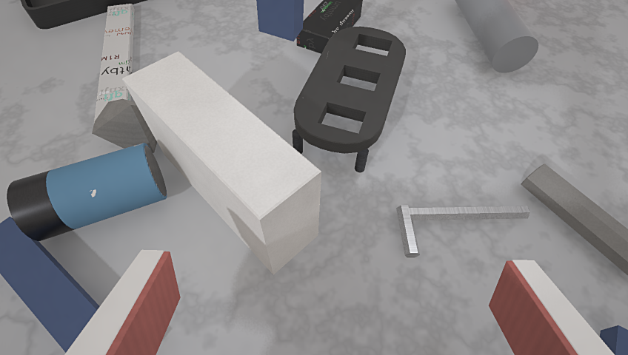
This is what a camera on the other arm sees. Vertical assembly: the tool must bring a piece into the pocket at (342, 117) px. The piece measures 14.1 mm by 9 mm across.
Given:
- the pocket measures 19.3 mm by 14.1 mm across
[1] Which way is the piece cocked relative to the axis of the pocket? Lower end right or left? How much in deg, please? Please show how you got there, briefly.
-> Lower end at [281, 30]
10 mm back along its center line: [280, 4]
If it were straight, that would be at [279, 4]
The difference has a component of 1.4 px right
At about 2.82 px/mm, that's 1.4 / 2.82 = 0.5 mm
Its tail end leans asin(0.5 / 10) = 3° that way, so its lower end points left
=> left, 3°

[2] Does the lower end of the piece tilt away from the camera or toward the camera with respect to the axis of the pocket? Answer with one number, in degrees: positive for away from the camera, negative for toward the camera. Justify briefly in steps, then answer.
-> Lower end at [281, 30]
10 mm back along its center line: [280, 4]
If it were straight, that would be at [279, 4]
The difference has a component of 0.4 px toward the camera
At about 1.55 px/mm, that's 0.4 / 1.55 = 0.3 mm
Its tail end leans asin(0.3 / 10) = 2° that way, so its lower end points away from the camera
=> 2

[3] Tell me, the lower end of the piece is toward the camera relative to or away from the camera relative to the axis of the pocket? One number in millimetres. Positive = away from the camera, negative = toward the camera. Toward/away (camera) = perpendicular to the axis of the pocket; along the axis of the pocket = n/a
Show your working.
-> Lower end at [281, 30], pocket at [342, 117]
Gap along the axis ≈ 39.1 mm
Pushed straight in, it lands at [286, 105]
Its miss has a component of 10.5 px away from the camera
Scale that way ≈ 1.54 px/mm
Offset = 10.5 / 1.54 = 6.8 mm
=> 6.8

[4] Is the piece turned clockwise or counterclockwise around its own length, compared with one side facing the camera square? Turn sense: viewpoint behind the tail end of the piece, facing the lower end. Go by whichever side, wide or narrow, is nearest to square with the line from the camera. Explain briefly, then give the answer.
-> Across its lower end, its midline runs from [264, 25] to [298, 35]
Square to the camera, that would run from [262, 29] to [299, 30]
So it's rolled about 25° clockwise
=> clockwise
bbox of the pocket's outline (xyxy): [317, 102, 366, 133]
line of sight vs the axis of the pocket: 44°
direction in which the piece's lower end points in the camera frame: [-0.06, 0.54, 0.84]
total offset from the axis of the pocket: 26.9 mm
